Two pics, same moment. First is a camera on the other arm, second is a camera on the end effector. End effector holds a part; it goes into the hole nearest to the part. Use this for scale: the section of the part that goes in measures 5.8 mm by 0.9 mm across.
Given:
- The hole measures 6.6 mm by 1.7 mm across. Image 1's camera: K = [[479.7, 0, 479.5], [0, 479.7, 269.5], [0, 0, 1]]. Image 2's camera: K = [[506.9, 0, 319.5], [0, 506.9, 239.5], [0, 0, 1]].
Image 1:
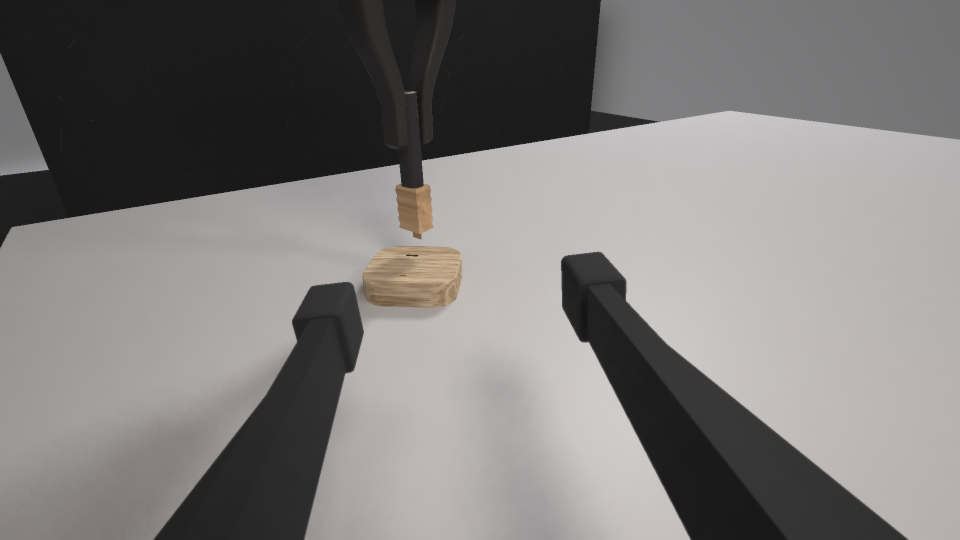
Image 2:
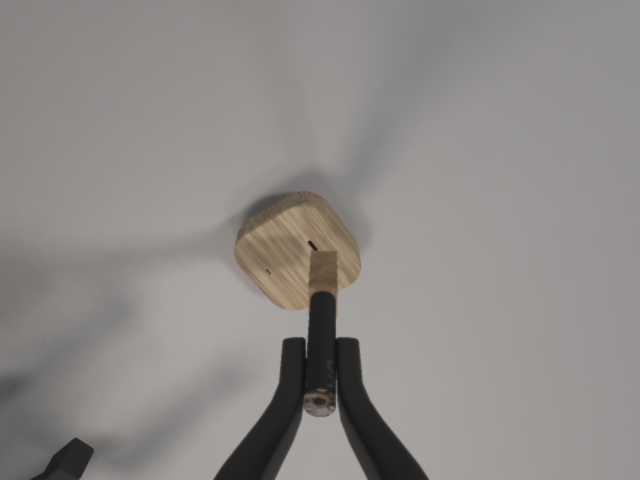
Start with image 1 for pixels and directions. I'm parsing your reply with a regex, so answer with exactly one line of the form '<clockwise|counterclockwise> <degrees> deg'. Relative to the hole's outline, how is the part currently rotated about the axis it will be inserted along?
clockwise 33 deg
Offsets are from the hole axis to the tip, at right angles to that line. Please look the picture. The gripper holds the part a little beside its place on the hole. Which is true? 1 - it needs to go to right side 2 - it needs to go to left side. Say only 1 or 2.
2
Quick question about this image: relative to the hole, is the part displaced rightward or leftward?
It's displaced rightward.
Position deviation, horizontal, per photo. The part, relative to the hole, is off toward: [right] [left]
Right
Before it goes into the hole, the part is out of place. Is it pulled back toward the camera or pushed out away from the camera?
Pushed out
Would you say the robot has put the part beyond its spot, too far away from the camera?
Yes
